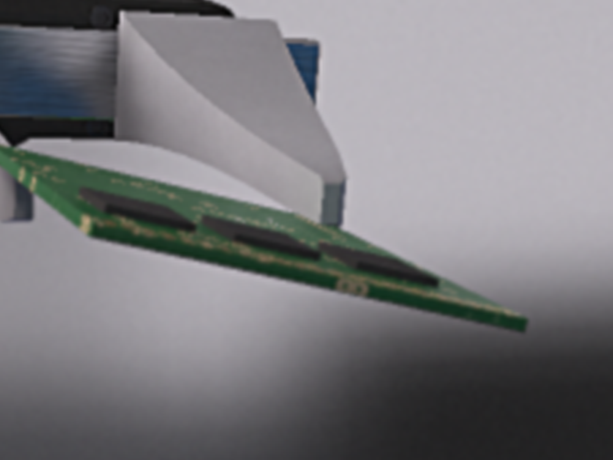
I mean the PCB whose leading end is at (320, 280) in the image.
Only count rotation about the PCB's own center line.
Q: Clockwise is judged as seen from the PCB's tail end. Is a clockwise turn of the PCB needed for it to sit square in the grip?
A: Yes

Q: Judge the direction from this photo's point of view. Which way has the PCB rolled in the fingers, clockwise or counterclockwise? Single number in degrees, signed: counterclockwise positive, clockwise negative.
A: -11
